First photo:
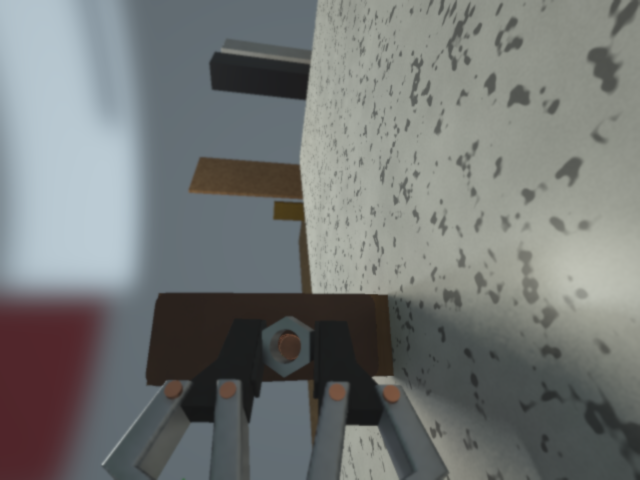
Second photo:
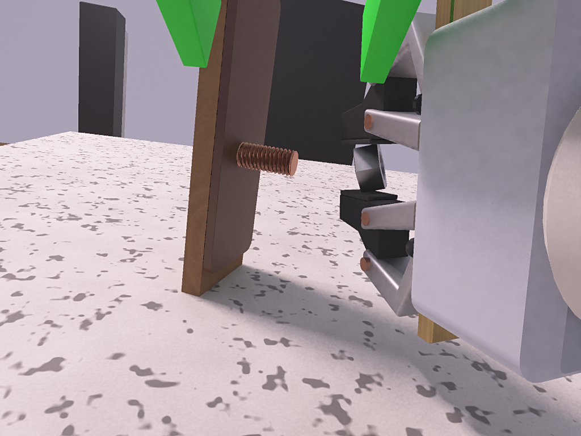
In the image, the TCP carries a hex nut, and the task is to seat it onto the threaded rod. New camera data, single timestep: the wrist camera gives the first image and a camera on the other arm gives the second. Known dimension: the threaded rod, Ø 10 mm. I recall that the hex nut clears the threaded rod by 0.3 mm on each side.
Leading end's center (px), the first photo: [292, 344]
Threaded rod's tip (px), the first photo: [291, 347]
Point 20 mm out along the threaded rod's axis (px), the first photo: [295, 350]
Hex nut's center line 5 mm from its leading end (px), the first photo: [288, 345]
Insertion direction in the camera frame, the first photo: [-0.17, 0.28, 0.95]
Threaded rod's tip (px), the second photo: [294, 163]
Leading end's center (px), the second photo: [358, 170]
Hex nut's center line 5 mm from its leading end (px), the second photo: [372, 167]
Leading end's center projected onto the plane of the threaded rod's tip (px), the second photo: [296, 159]
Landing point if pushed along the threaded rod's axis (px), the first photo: [287, 341]
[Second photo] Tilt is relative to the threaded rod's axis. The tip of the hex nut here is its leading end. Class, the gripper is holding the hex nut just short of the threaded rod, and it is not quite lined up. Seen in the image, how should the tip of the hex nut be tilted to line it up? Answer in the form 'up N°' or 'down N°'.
up 21°
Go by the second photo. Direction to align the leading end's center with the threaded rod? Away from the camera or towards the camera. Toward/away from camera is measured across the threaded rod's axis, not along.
Towards
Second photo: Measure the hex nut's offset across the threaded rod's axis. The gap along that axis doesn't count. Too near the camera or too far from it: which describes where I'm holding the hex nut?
Too far from it.
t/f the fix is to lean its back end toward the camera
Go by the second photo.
false
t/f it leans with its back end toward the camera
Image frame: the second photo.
true
